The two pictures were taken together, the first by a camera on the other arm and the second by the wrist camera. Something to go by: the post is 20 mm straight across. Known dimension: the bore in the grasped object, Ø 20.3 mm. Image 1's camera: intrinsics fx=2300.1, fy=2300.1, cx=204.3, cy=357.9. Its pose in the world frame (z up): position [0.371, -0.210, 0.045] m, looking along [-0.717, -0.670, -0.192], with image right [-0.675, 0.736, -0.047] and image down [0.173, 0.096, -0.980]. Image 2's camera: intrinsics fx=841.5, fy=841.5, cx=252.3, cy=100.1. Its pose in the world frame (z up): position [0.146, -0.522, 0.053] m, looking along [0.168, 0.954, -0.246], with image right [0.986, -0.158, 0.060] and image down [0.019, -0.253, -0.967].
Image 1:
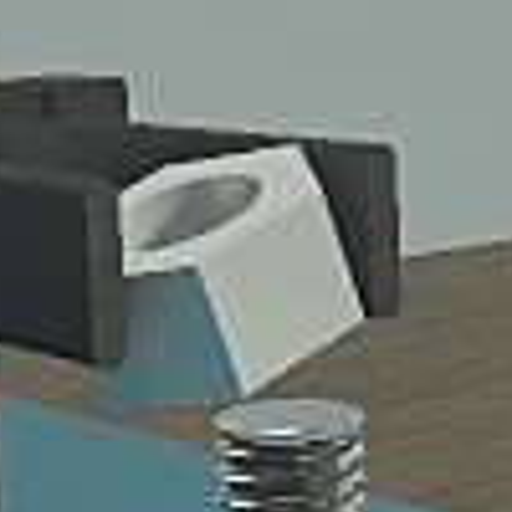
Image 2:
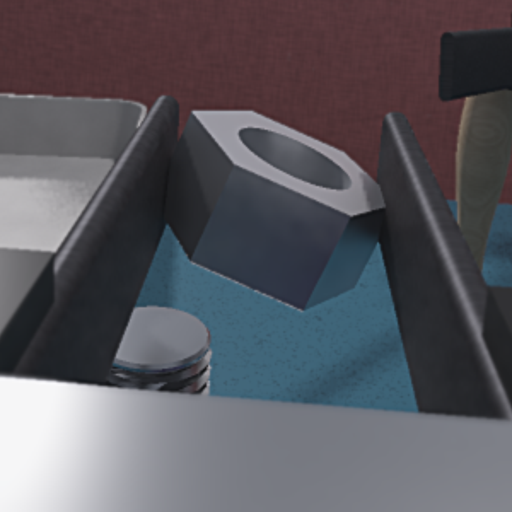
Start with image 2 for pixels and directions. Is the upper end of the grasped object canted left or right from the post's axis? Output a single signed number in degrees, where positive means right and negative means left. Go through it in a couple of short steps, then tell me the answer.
Leading end at (253, 245)
10 mm back along its center line: (277, 194)
If it were straight, that would be at (257, 189)
The difference has a component of 21.0 px right
At about 6.05 px/mm, that's 21.0 / 6.05 = 3.5 mm
Its upper end leans asin(3.5 / 10) = 20° that way, so its leading end points left
=> 20
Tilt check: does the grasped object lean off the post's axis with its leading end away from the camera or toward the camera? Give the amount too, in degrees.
away, 1 degree
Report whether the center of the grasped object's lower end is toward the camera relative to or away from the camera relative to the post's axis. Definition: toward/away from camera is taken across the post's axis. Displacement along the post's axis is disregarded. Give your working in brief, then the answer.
Image 2: leading end at (253, 245), post at (152, 333)
Image 1: leading end at (226, 339), post at (289, 414)
Let g be the gap along the axis, d the offset away from image 2's camera, and s the offset to the right in image 2
s ≈ 15.9 mm
In image 2 it looks 14.3 mm out along the axis: 0.87 g + 0.5 d - 0.03 s = 14.3
In image 1 it looks 9.3 mm out along the axis: 0.98 g - 0.16 d - 0.15 s = 9.3
Solving: g = 13.0 mm, d = 6.9 mm
=> away
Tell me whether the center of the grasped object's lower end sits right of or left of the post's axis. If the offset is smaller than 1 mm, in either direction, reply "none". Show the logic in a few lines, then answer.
Leading end at (253, 245), post at (152, 333)
Gap along the axis ≈ 13.1 mm
Pushed straight on, it lands at (248, 315)
Its miss has a component of 95.5 px right
Scale that way ≈ 5.99 px/mm
Offset = 95.5 / 5.99 = 15.9 mm
=> right
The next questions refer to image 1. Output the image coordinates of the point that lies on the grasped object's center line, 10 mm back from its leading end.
(199, 265)
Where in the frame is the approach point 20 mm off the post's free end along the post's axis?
(282, 259)
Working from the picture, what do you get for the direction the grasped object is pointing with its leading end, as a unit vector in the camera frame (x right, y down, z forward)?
[0.32, 0.87, 0.38]
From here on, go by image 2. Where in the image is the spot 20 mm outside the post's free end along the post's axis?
(156, 218)
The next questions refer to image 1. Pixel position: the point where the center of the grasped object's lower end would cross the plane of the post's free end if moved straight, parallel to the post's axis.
(231, 445)
